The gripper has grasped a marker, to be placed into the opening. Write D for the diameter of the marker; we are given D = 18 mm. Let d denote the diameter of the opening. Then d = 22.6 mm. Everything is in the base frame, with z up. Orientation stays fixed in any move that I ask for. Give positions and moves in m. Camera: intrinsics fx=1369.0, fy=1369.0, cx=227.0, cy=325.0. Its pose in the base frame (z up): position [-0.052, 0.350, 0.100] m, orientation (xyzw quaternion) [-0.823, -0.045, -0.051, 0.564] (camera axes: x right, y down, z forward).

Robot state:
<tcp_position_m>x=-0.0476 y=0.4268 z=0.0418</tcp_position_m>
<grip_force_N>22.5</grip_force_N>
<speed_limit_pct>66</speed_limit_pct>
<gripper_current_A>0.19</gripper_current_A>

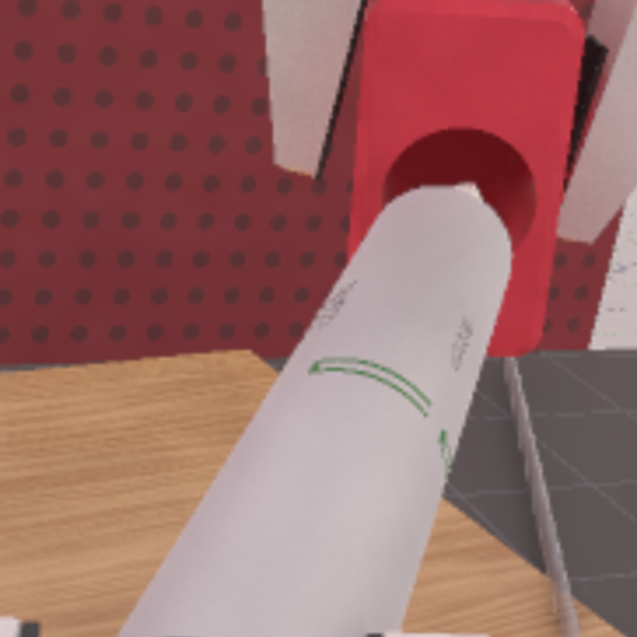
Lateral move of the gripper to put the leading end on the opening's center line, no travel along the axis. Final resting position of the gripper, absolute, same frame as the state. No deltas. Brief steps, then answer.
Now at x=-0.0476 y=0.4268 z=0.0418
Move by x=-0.0009 y=0.0003 z=-0.0031
x: -0.0476 - 0.0009 = -0.0485
y: 0.4268 + 0.0003 = 0.4271
z: 0.0418 - 0.0031 = 0.0387
Final answer: x=-0.0485 y=0.4271 z=0.0387
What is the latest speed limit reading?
66%
